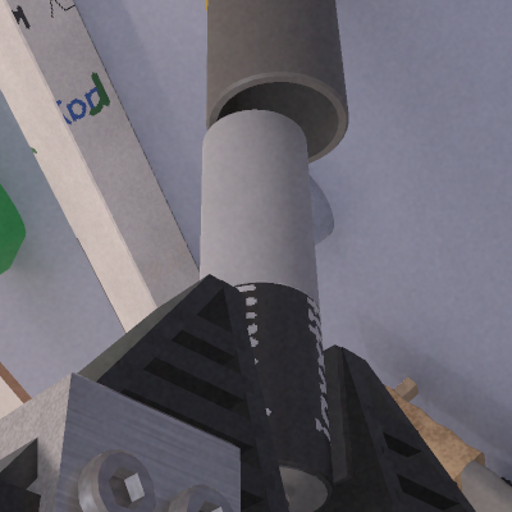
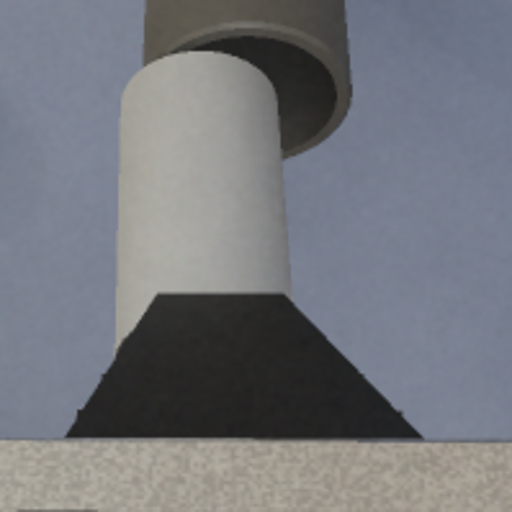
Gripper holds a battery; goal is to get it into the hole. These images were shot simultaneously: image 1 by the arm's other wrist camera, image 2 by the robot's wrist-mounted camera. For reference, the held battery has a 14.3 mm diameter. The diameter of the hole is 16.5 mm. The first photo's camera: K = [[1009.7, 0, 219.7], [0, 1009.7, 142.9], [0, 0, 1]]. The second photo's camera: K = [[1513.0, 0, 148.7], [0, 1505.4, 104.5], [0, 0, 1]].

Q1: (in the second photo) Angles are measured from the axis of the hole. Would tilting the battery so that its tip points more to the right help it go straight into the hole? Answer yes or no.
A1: yes

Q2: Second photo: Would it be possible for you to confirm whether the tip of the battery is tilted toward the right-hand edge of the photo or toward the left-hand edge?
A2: It is tilted toward the left-hand edge.

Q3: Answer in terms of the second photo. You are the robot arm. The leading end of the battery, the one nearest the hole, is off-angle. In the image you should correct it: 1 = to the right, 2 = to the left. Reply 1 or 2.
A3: 1

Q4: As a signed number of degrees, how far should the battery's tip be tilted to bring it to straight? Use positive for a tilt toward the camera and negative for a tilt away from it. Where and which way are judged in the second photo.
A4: +2°

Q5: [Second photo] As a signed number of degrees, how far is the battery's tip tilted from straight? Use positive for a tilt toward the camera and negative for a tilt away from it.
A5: -2°

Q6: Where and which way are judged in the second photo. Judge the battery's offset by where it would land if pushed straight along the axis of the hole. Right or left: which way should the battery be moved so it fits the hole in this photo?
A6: right
